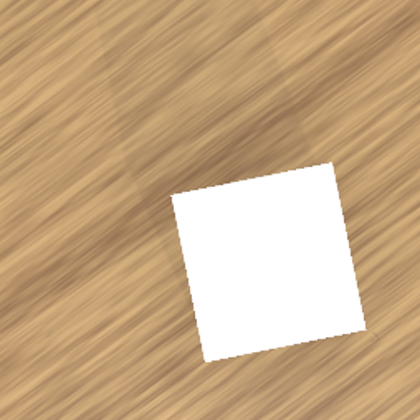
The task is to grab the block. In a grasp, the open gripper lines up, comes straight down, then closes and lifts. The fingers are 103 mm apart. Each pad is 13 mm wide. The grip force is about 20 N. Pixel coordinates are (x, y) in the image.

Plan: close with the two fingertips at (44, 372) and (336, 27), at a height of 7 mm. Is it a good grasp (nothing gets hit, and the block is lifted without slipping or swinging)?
No
